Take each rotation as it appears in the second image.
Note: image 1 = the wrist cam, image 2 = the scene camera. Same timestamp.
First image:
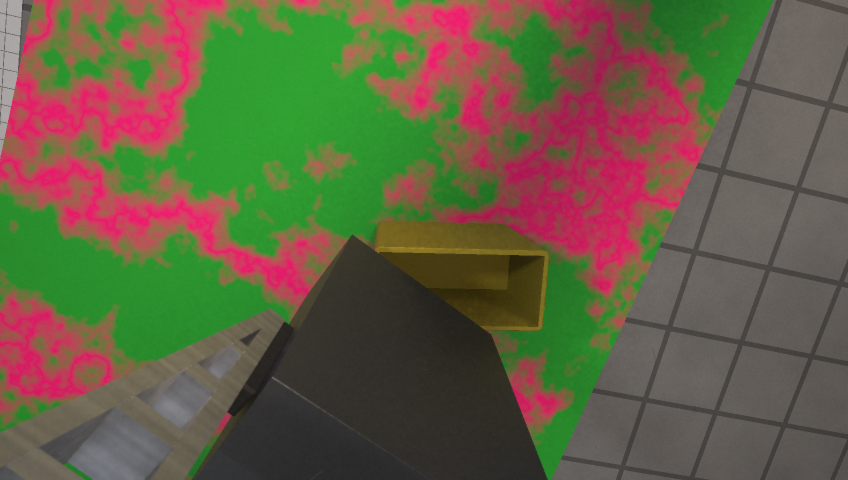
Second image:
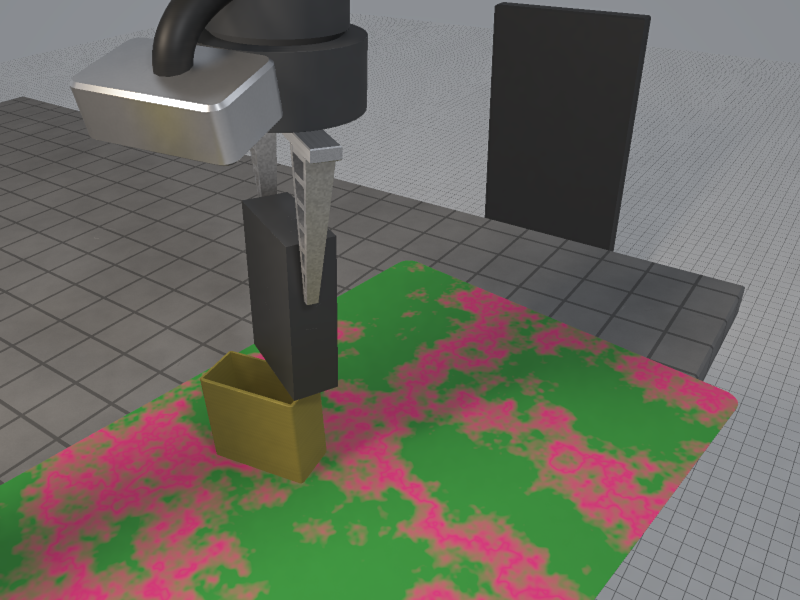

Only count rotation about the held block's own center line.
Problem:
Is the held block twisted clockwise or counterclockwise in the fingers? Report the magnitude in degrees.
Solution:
Counterclockwise, 6°
